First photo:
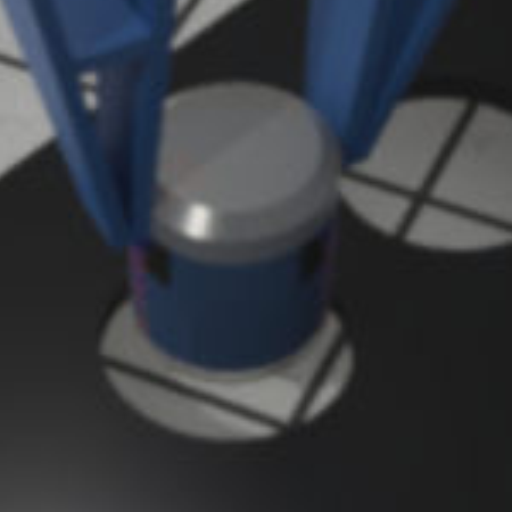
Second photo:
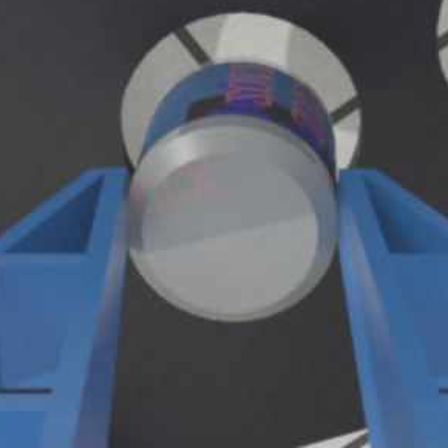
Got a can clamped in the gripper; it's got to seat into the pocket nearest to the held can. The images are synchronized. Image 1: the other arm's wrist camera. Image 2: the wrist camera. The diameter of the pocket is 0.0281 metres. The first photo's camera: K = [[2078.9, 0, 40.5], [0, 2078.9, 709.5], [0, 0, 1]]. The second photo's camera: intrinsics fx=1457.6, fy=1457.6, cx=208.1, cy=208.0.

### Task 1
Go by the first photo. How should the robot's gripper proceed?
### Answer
It's lined up and straight, so guide it straight in.
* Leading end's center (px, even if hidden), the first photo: [229, 318]
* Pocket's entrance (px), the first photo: [227, 338]
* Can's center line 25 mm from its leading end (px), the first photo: [233, 151]
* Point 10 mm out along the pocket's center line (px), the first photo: [231, 275]
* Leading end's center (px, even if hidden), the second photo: [242, 140]
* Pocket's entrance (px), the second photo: [240, 131]
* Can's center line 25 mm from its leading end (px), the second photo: [229, 231]
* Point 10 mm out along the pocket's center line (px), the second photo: [240, 162]
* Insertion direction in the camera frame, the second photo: [0.02, -0.39, 0.92]
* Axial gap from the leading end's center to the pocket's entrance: 3.2 mm
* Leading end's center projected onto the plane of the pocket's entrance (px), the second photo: [242, 130]
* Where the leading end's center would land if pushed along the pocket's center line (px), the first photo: [228, 337]
